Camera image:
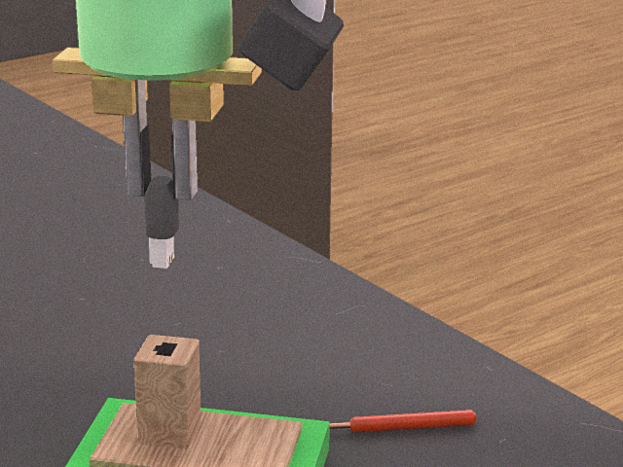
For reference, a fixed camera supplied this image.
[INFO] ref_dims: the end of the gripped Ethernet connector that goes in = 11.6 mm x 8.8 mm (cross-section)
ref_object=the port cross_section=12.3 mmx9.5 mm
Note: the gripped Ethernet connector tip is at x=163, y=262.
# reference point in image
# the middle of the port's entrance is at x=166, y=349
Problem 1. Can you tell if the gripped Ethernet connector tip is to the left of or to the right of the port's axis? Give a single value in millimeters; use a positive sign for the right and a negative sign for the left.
0

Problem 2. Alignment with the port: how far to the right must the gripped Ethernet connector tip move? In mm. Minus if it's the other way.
0

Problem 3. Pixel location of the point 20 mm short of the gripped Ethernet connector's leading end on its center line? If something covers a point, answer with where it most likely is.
x=162, y=221

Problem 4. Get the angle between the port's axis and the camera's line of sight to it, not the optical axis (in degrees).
61

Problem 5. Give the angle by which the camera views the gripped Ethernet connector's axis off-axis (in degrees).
65

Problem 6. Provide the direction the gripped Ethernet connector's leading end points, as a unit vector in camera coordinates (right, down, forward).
[-0.02, 0.91, 0.41]

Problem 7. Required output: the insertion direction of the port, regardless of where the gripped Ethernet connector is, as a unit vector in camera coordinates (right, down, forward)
[-0.01, 0.91, 0.41]

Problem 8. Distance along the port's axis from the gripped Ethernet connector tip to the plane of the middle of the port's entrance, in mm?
44 mm

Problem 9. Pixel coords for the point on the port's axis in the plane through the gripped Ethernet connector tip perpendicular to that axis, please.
x=163, y=262

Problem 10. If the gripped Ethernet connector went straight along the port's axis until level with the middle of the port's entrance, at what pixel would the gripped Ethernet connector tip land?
x=166, y=349
